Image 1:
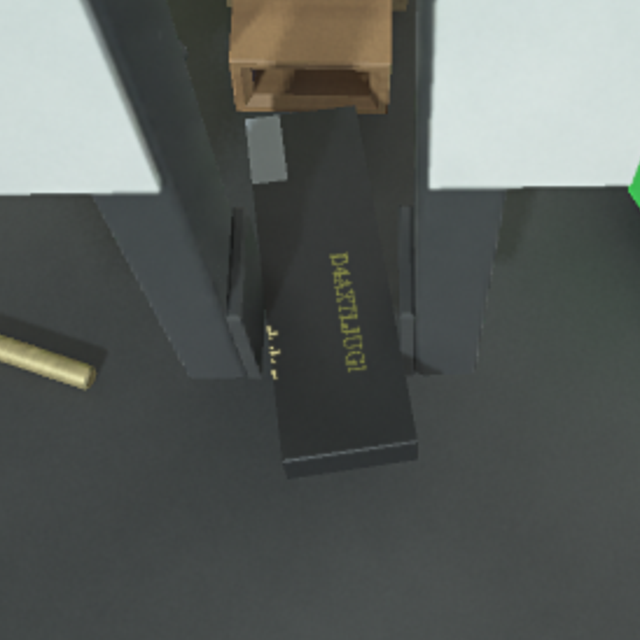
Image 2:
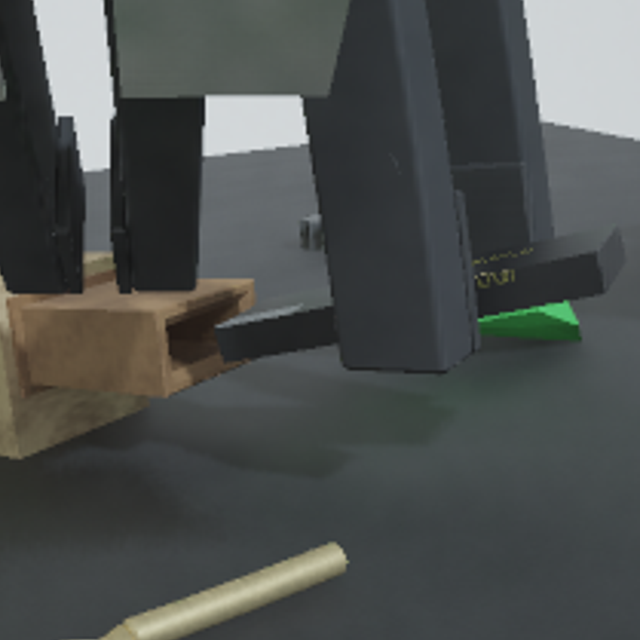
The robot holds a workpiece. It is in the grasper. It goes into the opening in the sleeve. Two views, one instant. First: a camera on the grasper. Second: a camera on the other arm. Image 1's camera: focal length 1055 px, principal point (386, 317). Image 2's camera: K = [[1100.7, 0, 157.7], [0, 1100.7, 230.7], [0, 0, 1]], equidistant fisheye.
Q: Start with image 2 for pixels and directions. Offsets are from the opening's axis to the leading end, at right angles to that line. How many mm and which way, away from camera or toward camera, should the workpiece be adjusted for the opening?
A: 2 mm away from the camera.
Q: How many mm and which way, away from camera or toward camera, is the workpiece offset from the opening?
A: 2 mm toward the camera.
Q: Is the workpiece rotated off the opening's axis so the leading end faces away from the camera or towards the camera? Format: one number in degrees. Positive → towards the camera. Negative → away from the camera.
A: 5.3
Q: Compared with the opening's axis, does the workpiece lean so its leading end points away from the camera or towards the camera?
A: towards
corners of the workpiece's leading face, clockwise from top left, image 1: (245, 118), (355, 104), (357, 128), (250, 142)
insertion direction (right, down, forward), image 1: [-0.01, -0.91, 0.40]
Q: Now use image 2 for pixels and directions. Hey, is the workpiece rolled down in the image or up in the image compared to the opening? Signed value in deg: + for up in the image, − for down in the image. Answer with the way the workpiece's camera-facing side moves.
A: -3.5
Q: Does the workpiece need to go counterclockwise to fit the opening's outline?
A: No
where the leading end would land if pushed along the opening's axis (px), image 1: (303, 83)
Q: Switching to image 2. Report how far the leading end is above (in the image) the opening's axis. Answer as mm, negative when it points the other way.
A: 1
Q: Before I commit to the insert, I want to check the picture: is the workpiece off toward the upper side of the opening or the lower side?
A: It's off toward the upper side in the picture.
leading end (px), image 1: (302, 123)
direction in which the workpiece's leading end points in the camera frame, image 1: [-0.15, -0.83, 0.53]
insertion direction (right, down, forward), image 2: [-0.74, 0.03, 0.67]
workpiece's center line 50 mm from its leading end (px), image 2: (551, 269)
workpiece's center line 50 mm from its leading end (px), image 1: (342, 400)
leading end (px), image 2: (244, 330)
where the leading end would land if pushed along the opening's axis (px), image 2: (207, 328)
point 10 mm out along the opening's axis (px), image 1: (309, 141)
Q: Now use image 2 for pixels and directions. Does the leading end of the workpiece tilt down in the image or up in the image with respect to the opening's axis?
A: down
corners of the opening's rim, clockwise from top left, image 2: (172, 326), (245, 300), (251, 343), (178, 372)
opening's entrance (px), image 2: (213, 335)
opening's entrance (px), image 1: (311, 89)
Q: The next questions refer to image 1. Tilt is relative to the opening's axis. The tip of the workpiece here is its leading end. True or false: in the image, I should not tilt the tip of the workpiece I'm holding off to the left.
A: True
